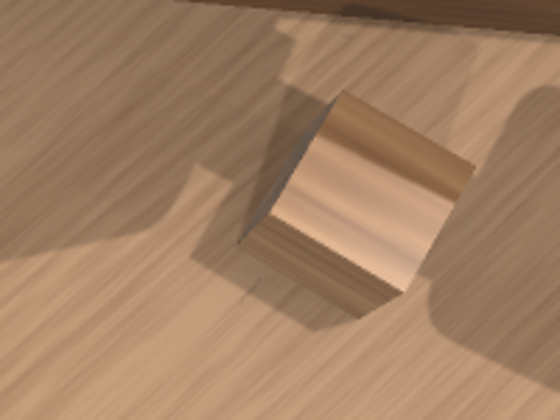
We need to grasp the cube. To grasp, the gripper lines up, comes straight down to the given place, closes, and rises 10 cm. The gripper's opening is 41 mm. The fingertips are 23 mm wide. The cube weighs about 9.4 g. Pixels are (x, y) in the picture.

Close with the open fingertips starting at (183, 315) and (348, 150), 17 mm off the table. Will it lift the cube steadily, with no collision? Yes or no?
No
